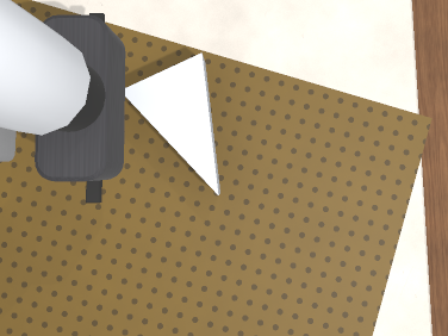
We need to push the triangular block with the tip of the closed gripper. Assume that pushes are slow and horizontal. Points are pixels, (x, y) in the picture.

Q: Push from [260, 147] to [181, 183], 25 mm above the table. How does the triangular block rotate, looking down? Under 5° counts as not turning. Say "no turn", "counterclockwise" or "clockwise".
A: clockwise
